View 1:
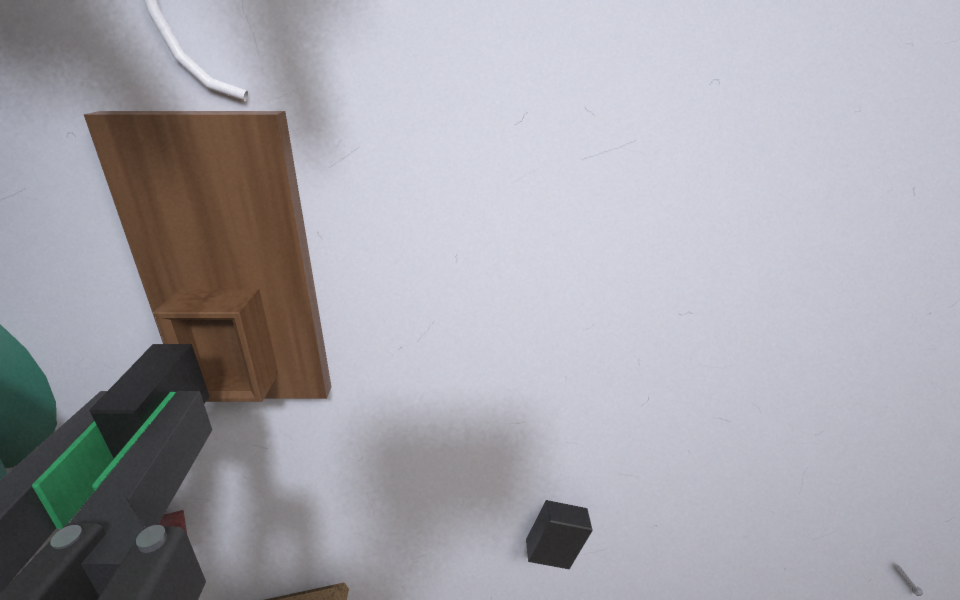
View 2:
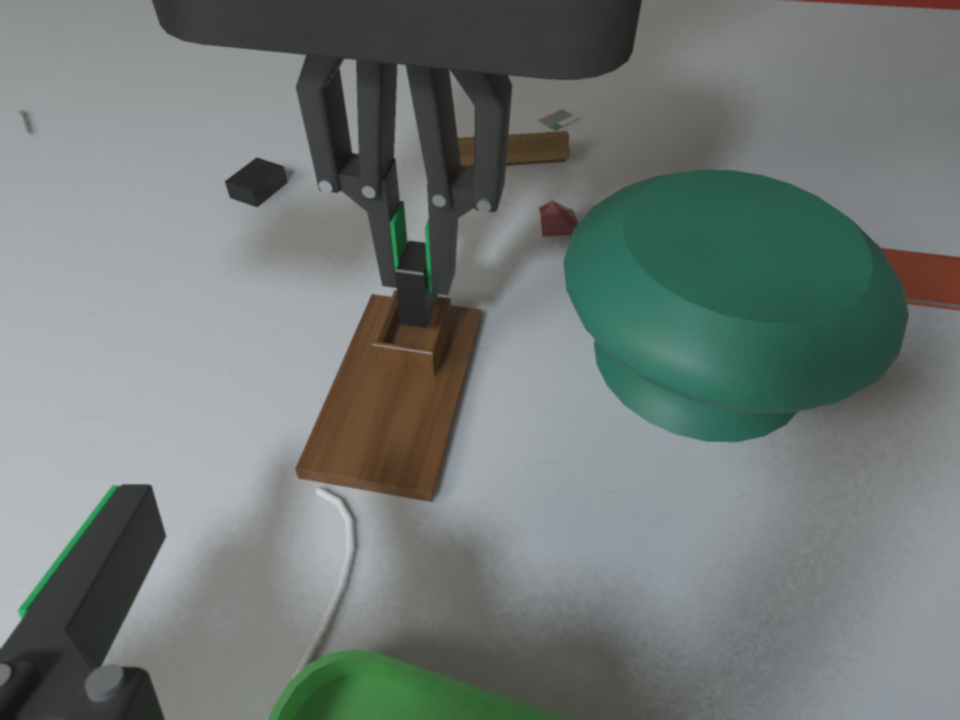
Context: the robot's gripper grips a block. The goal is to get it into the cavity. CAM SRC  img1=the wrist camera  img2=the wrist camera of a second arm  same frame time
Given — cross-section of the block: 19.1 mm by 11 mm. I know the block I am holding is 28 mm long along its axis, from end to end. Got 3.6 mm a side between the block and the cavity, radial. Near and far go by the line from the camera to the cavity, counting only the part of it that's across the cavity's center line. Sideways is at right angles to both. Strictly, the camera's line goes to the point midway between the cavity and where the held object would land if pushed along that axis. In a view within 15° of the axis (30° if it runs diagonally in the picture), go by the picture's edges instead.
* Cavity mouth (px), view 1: (209, 360)
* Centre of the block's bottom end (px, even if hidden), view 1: (183, 369)
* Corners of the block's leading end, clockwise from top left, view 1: (156, 344), (191, 344), (208, 393), (175, 393)
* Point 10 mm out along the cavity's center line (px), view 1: (193, 380)
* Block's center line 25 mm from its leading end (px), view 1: (132, 432)
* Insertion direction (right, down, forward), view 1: [0.00, -0.47, 0.88]
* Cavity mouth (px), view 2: (412, 320)
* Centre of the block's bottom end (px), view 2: (419, 311)
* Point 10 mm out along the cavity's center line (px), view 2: (410, 302)
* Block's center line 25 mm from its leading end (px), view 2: (416, 262)
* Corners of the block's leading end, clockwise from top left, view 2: (413, 295), (436, 298), (425, 328), (401, 324)
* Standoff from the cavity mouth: 7.5 mm
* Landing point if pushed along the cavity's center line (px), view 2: (420, 324)
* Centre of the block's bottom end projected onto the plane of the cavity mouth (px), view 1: (195, 355)

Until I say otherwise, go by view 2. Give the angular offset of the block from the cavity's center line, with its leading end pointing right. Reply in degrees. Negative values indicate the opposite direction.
-1

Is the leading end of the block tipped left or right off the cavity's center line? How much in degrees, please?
Left, 1°

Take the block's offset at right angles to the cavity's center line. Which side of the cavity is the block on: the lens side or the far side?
the lens side

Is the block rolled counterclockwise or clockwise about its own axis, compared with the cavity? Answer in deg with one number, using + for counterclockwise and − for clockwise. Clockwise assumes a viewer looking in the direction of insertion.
0

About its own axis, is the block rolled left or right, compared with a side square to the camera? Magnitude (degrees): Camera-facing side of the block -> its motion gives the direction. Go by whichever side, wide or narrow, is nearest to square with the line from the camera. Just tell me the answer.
Left, 17°

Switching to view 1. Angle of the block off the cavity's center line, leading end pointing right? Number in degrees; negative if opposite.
-1
